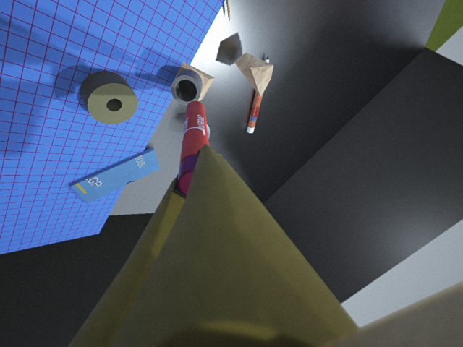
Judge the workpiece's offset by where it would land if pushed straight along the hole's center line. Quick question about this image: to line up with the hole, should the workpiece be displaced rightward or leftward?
It should be displaced leftward.

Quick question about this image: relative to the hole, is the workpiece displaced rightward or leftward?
It's displaced rightward.

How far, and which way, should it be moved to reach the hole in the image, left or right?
8.8 mm left

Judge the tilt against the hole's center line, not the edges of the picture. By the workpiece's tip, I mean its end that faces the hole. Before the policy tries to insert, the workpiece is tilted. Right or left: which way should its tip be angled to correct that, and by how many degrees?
Right, 4 degrees

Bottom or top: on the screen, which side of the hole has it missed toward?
bottom
